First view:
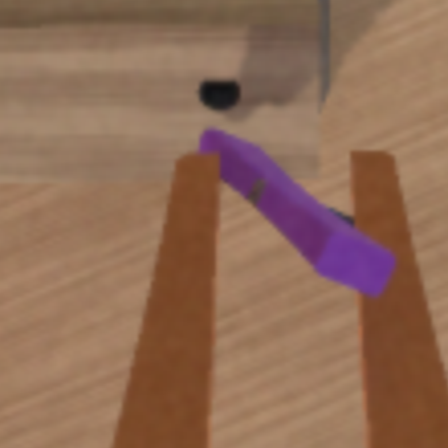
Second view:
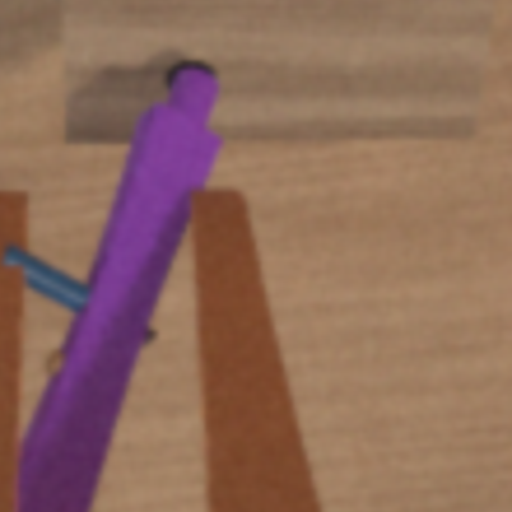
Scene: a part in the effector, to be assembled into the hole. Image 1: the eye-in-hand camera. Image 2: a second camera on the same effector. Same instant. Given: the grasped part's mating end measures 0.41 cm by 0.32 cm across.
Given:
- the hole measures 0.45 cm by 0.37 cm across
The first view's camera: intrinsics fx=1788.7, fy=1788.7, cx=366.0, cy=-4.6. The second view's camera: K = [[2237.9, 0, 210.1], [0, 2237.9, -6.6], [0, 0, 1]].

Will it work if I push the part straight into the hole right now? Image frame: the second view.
No. Tilt the part's back end 19° right and 10° to the near side, pivoting on its tip. Roll it 29° counterclockwise, as seen from its back end. Move the part 0.7 mm left and 4.1 mm to the far side. Then guide it straight in.
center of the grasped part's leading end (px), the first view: [215, 142]
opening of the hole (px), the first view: [219, 92]
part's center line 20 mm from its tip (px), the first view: [269, 189]
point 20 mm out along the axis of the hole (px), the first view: [213, 171]
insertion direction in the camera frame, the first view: [-0.05, -0.37, 0.93]
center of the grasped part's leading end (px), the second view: [198, 82]
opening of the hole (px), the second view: [190, 79]
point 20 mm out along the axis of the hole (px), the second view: [198, 242]
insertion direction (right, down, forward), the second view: [-0.04, -0.67, 0.74]
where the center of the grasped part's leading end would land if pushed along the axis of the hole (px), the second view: [196, 46]
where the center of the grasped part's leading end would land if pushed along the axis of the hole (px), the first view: [216, 124]
